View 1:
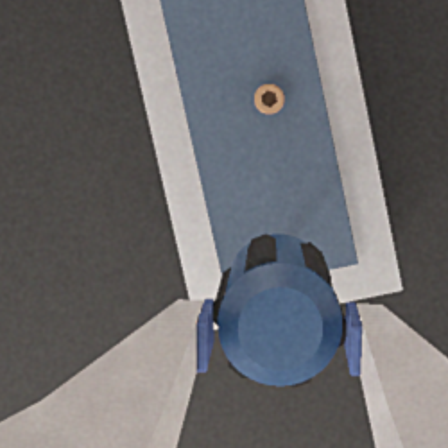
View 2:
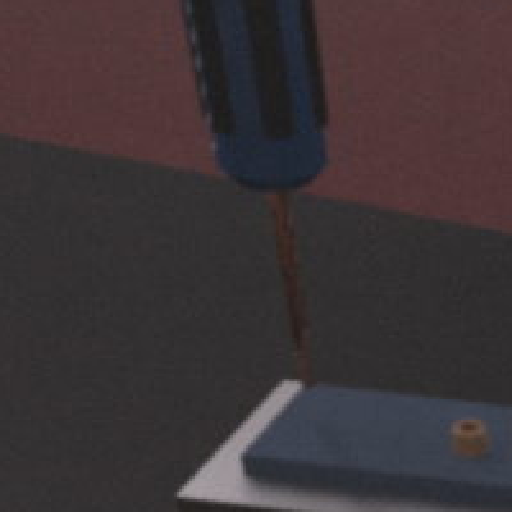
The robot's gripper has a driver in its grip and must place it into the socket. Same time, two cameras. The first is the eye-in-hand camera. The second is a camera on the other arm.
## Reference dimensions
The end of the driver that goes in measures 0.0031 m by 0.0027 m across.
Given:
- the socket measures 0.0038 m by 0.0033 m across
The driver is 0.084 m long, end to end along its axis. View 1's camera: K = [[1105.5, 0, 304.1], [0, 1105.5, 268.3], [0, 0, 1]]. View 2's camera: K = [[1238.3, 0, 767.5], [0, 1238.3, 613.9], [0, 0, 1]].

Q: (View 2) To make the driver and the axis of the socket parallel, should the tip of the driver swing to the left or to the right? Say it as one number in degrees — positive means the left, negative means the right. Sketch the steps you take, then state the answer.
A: Tip at (308,385)
50 mm back along its center line: (266,118)
If it were straight, that would be at (267,115)
The difference has a component of 1.6 px to the left
At about 6.34 px/mm, that's 1.6 / 6.34 = 0.3 mm
Its tail end leans asin(0.3 / 50) = 0° that way
So: 0
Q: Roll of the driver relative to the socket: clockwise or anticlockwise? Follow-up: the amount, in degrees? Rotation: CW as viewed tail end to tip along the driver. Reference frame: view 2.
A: Hard to tell from this view: somewhere between 8 degrees clockwise and 21 degrees anticlockwise. I'd look again from closer, or from another side.
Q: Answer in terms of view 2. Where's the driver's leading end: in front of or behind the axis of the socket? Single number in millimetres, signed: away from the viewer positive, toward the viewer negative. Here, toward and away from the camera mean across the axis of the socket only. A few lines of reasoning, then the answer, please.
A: Tip at (308,385), socket at (469,427)
Gap along the axis ≈ 1.9 mm
Pushed straight in, it lands at (310,394)
Its miss has a component of 42.4 px away from the viewer
Scale that way ≈ 2.45 px/mm
Offset = 42.4 / 2.45 = 17.3 mm
So: 17.3
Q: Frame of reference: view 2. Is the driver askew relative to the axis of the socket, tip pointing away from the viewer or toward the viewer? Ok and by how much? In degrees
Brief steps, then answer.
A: If it were straight, the driver would be seen about 64° from end-on
It's seen about 62° from end-on
Its tail end leans 64 - 62 = 2° toward the viewer, so its tip points away from the viewer
So: away, 2 degrees
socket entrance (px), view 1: (269,98)
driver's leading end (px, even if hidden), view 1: (276,253)
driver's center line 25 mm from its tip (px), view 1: (277,270)
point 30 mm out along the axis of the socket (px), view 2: (458,274)
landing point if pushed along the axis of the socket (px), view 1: (276,252)
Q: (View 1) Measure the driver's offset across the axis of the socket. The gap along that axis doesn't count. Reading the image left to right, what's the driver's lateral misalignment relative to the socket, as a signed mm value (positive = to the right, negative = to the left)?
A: +1.4 mm
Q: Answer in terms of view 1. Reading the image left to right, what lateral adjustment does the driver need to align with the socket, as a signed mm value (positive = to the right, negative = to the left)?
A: -1.4 mm
